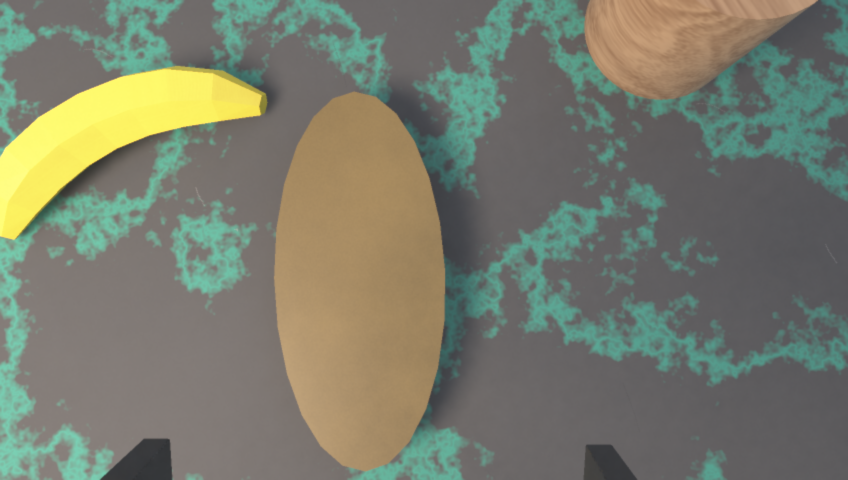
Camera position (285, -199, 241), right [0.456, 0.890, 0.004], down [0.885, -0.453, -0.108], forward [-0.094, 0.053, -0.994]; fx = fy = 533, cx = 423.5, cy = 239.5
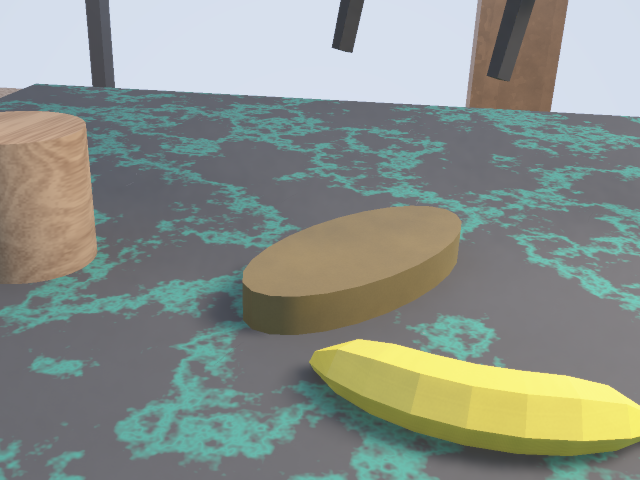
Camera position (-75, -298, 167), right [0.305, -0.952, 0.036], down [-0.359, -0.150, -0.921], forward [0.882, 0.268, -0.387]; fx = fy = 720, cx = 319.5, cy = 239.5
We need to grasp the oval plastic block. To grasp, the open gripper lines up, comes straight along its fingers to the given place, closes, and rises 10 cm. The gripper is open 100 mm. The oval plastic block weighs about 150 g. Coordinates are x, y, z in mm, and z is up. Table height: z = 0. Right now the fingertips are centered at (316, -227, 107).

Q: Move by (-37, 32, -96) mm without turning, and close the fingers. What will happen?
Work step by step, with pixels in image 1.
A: Open fingertips: (307, 278) and (540, 281)
Their height above the table: 11 mm
Way in: a finger hits the oval plastic block at (288, 297).
Answer: A finger hits the oval plastic block on the way in.

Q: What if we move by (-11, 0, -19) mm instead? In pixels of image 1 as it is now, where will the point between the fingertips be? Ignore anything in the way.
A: (366, 408)
